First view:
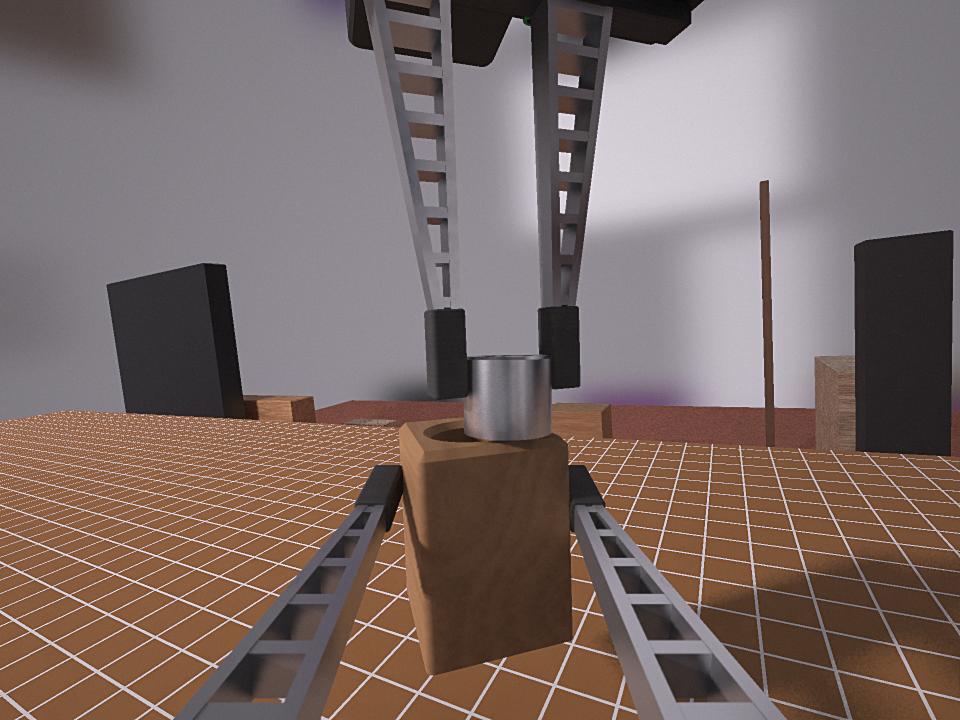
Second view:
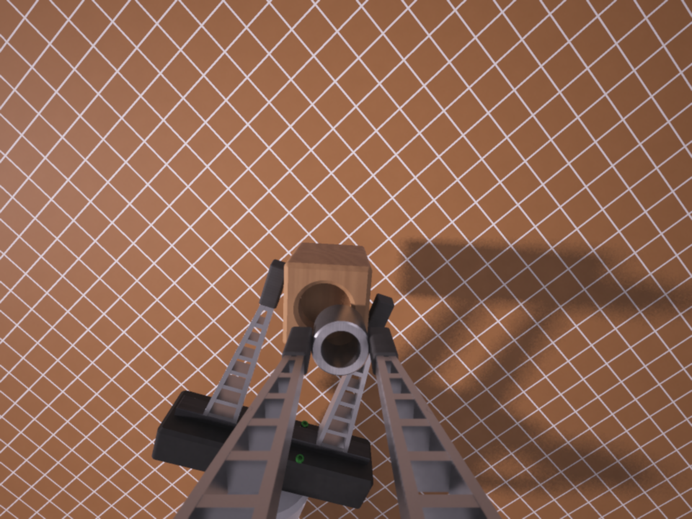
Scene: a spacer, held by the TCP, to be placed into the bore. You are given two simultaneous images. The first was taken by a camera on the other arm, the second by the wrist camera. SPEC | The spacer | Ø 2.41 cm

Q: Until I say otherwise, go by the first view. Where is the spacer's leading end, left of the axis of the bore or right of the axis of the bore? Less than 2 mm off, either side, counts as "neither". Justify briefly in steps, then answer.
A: Leading end at (507, 431), bore at (473, 429)
Gap along the axis ≈ 0.6 mm
Pushed straight in, it lands at (508, 433)
Its miss has a component of 34.4 px right
Scale that way ≈ 3.55 px/mm
Offset = 34.4 / 3.55 = 9.7 mm
Final answer: right
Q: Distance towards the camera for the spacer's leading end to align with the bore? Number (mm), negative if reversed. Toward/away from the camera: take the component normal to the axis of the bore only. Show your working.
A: The first view: leading end at (507, 431), bore at (473, 429)
The second view: leading end at (339, 328), bore at (324, 310)
Let g be the gap along the axis, d the offset away from the first view's camera, and s the offset to the right in the first view
s ≈ 9.7 mm
In the first view it looks -0.8 mm out along the axis: 0.98 g + 0.22 d - 0.01 s = -0.8
In the second view it looks 7.7 mm out along the axis: 0.37 g - 0.91 d + 0.2 s = 7.7
Solving: g = 0.6 mm, d = -6.1 mm
Final answer: -6.1
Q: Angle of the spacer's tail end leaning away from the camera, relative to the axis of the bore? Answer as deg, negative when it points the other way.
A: 2
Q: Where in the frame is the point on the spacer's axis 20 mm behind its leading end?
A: (507, 358)
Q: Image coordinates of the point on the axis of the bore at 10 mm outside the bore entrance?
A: (472, 395)
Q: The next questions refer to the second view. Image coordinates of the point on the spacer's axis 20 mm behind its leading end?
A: (340, 348)
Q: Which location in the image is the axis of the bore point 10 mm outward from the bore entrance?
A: (323, 318)
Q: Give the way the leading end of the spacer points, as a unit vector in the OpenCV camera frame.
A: [-0.04, -0.20, 0.98]
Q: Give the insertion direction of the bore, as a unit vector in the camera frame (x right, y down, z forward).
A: [-0.01, -0.22, 0.98]
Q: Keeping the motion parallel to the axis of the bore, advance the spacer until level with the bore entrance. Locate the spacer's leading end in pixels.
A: (339, 328)
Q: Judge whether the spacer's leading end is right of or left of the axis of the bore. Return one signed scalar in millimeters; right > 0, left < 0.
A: 7.6
